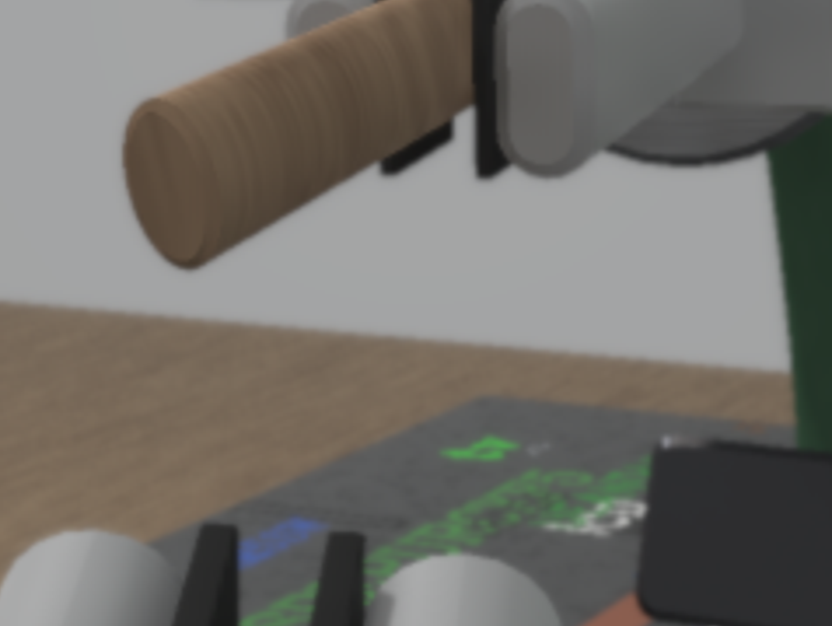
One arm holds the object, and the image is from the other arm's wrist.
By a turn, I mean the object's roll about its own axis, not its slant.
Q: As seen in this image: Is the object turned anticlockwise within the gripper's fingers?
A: yes
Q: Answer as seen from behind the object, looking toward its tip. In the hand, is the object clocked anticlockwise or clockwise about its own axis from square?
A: clockwise
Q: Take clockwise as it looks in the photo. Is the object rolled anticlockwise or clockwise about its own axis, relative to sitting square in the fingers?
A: anticlockwise
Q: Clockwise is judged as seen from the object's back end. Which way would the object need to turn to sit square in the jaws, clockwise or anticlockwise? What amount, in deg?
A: anticlockwise, 13°
